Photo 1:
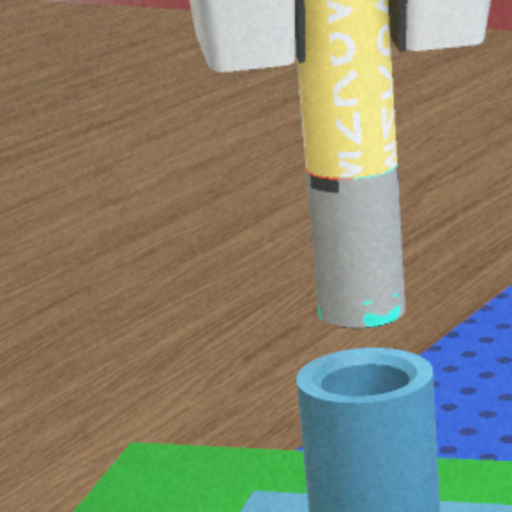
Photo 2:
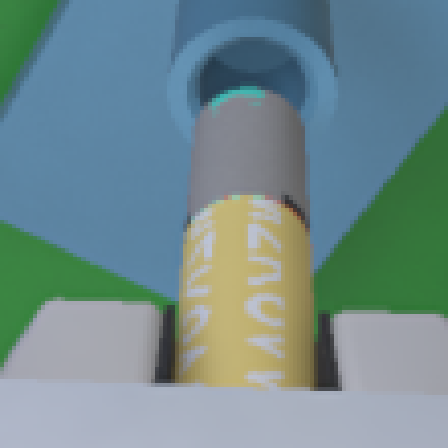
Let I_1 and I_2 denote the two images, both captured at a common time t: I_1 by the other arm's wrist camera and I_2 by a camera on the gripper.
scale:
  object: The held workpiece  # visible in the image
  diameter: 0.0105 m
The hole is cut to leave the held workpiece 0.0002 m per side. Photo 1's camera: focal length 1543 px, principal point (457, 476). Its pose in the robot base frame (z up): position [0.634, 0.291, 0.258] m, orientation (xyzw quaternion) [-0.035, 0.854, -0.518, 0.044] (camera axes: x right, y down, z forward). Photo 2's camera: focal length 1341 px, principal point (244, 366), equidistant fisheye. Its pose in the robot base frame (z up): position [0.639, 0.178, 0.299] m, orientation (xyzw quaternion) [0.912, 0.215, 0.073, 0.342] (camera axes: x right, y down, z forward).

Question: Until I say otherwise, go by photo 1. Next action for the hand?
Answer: It's lined up and straight, so push it straight in.
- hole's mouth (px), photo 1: (364, 374)
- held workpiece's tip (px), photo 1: (362, 314)
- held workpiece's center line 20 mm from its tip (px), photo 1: (350, 150)
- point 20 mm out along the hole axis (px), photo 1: (353, 217)
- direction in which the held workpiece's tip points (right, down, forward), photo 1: [0.04, 0.89, 0.46]
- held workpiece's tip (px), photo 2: (249, 134)
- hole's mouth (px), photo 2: (252, 94)
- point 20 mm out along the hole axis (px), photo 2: (250, 207)
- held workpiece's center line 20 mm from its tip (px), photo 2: (247, 260)
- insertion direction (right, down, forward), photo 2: [0.01, -0.65, 0.76]
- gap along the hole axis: 7.9 mm
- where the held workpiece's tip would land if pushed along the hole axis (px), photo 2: (250, 93)
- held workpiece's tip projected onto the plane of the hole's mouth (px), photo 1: (366, 374)
